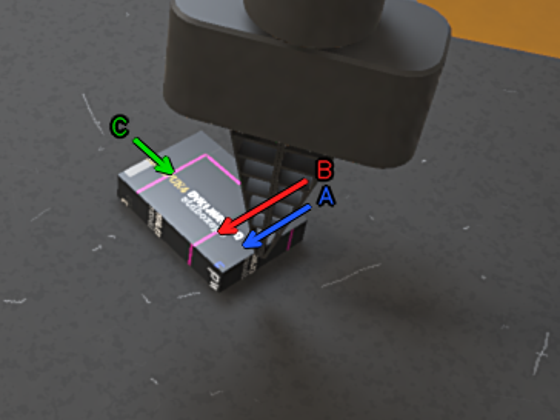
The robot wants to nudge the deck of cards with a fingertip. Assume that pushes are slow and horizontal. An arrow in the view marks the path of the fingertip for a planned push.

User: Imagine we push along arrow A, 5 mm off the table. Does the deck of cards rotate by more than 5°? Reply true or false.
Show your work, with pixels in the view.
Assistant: The push goes from (308, 206) to (245, 245).
In the view, it goes mostly left.
The center of mass is at (209, 207). Projected to the push's height, it's at (208, 212).
The push's line passes below the center of mass.
Pushing left, below the center of mass, turns it clockwise.
Answer: true
